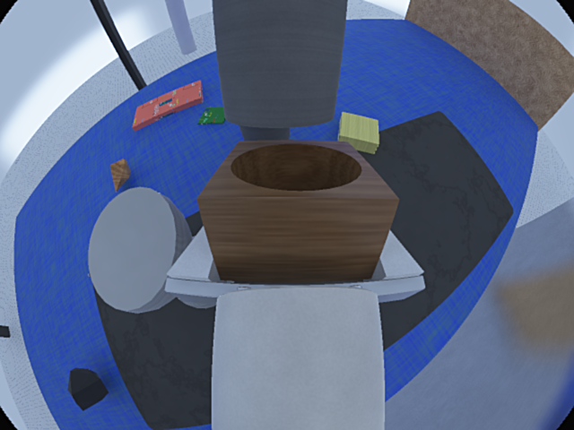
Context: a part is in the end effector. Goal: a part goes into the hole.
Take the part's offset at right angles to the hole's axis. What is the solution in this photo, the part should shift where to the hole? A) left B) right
B
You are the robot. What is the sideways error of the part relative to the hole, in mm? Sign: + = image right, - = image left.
-7.6 mm
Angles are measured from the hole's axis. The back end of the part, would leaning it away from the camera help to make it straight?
Yes
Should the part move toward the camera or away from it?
toward
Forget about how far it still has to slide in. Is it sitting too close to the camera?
No
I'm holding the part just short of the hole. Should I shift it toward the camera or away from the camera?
I should shift it toward the camera.
